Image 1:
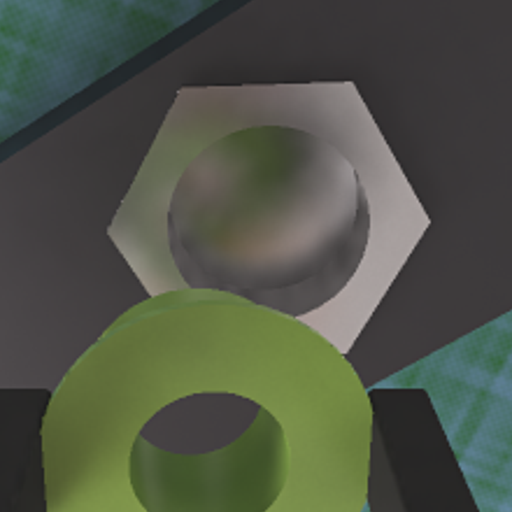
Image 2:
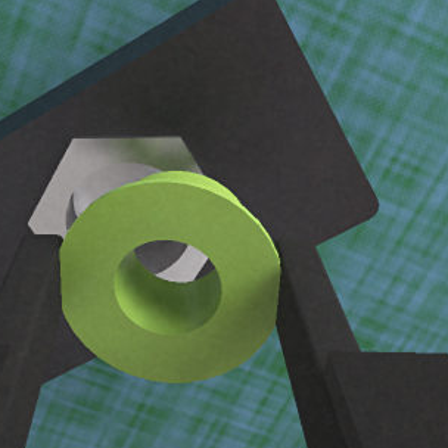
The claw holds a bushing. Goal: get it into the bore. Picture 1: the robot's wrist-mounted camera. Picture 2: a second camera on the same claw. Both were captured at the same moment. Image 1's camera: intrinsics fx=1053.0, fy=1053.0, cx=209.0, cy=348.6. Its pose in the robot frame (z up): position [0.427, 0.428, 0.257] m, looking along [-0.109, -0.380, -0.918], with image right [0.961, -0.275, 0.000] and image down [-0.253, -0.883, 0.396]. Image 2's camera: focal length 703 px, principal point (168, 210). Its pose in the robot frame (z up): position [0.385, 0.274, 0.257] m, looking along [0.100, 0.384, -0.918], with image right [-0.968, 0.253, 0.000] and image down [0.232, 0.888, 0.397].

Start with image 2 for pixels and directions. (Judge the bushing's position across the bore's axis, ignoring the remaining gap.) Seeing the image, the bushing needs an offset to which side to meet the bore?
The left
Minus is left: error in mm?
14.5 mm
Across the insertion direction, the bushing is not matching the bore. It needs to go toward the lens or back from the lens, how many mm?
Back from the lens, 16.7 mm.
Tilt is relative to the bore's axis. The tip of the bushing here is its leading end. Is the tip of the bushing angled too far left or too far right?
Too far right
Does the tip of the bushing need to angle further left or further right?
Further left
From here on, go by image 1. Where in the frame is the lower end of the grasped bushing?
(193, 392)
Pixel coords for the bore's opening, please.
(268, 227)
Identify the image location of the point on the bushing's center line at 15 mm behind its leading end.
(202, 432)
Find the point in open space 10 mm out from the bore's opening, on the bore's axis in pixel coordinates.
(271, 241)
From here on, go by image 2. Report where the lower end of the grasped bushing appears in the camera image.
(178, 240)
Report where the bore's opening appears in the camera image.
(129, 223)
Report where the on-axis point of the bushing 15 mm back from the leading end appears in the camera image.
(172, 267)
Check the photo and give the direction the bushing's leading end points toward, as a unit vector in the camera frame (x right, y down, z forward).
[0.11, -0.39, 0.91]
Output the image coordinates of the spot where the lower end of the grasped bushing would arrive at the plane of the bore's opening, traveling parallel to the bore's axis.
(176, 178)
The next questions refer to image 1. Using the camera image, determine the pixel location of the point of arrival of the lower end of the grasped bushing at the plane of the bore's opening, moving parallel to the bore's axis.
(196, 299)
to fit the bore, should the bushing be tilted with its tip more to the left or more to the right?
right
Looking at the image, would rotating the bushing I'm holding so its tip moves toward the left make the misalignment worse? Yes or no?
Yes
